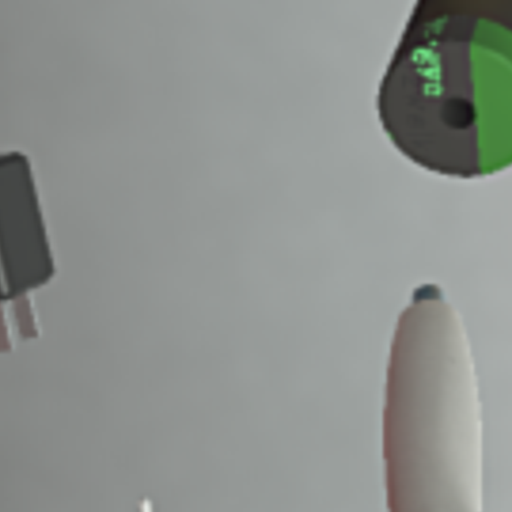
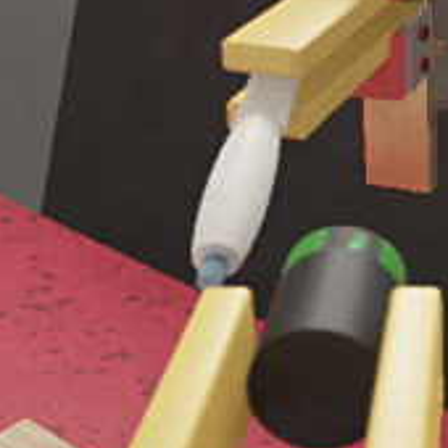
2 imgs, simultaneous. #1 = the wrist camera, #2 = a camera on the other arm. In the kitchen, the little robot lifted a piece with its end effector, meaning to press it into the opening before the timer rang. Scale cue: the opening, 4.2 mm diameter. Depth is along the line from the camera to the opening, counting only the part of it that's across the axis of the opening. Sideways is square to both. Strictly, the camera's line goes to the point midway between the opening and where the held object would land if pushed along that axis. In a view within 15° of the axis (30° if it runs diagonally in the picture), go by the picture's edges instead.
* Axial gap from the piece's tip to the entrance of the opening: 5.4 mm
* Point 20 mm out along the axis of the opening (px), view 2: [363, 210]
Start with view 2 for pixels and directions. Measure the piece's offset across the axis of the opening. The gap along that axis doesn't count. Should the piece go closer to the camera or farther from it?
Closer
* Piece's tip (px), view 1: [428, 296]
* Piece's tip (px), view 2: [208, 283]
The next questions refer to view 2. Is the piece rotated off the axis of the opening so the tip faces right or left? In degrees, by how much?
Right, 5 deg
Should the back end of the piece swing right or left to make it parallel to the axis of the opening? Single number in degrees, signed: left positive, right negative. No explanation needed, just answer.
-5
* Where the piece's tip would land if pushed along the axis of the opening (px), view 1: [437, 267]
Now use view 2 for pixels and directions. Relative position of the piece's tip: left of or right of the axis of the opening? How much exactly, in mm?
Left, 18.5 mm
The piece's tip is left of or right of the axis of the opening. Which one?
Left
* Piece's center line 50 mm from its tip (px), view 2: [270, 91]
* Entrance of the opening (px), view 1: [457, 112]
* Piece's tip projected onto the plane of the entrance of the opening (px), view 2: [198, 304]
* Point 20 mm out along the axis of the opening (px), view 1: [421, 221]
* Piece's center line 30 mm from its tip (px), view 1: [434, 492]
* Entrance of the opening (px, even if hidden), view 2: [345, 279]
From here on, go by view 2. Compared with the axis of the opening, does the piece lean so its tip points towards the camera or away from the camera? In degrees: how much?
Away, 11 deg
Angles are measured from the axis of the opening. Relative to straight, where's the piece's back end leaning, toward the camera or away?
It's leaning toward the camera.
